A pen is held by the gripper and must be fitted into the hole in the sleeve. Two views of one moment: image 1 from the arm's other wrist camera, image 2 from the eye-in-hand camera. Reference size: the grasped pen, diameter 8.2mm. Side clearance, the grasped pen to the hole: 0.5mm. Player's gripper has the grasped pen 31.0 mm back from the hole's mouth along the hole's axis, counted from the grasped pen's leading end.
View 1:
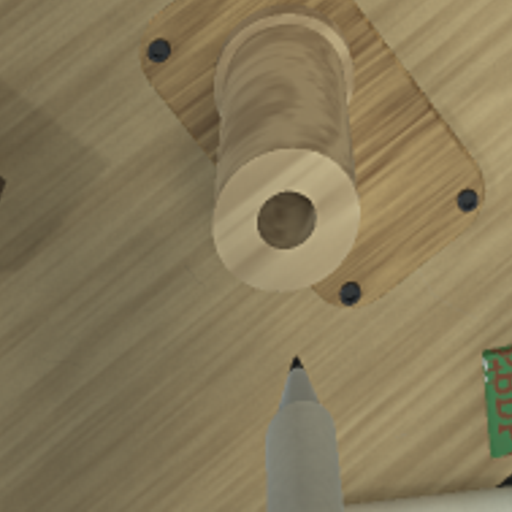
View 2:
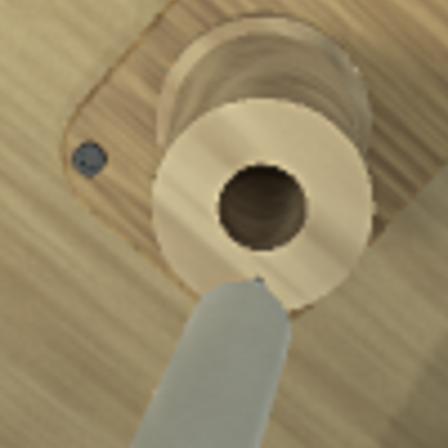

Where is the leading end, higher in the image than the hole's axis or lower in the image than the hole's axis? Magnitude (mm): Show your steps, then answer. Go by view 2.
Leading end at (258, 280), hole at (262, 208)
Gap along the axis ≈ 31.0 mm
Pushed straight in, it lands at (260, 199)
Its miss has a component of 8.1 px up in the image
Scale that way ≈ 9.48 px/mm
Offset = 8.1 / 9.48 = 0.9 mm
Answer: 0.9 mm higher
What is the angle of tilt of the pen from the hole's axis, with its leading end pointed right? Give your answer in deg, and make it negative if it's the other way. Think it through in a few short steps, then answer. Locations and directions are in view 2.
Leading end at (258, 280)
30 mm back along its center line: (217, 390)
If it were straight, that would be at (256, 390)
The difference has a component of 39.0 px left
At about 13.64 px/mm, that's 39.0 / 13.64 = 2.9 mm
Its rear end leans asin(2.9 / 30) = 6° that way, so its leading end points right
Answer: 6
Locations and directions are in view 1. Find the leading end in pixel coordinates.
(296, 359)
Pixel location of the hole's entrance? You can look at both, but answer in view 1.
(286, 220)
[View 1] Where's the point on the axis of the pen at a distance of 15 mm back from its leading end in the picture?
(300, 437)
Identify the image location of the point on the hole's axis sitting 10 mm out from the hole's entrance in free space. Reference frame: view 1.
(287, 260)
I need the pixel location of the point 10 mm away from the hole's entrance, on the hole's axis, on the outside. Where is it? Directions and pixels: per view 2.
(262, 231)
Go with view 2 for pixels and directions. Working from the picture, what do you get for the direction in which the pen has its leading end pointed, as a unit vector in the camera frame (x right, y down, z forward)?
[0.10, -0.26, 0.96]
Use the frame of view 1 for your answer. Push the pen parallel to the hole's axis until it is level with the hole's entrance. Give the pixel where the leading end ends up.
(292, 219)
